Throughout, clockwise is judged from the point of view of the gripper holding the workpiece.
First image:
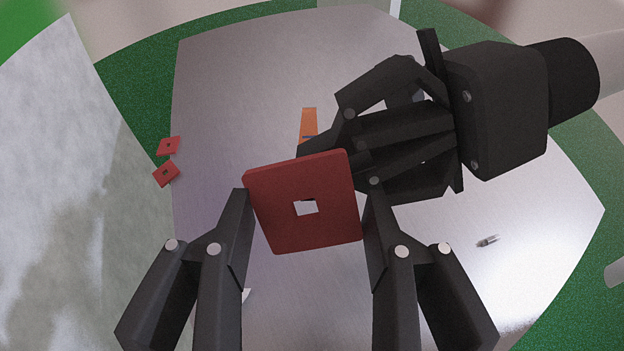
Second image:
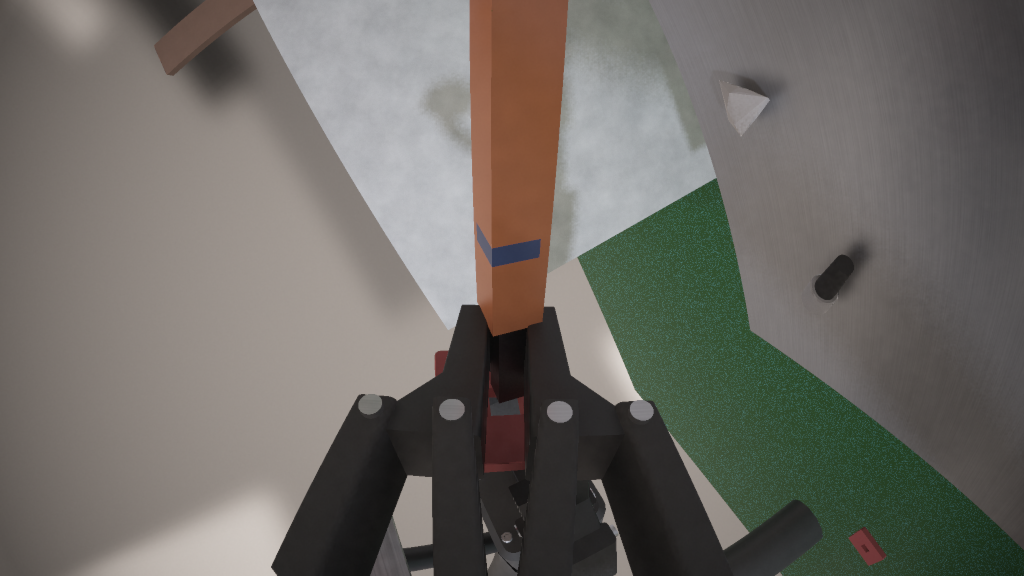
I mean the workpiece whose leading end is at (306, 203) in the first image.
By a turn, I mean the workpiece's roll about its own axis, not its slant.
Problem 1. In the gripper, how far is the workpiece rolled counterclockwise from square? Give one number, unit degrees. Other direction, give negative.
15
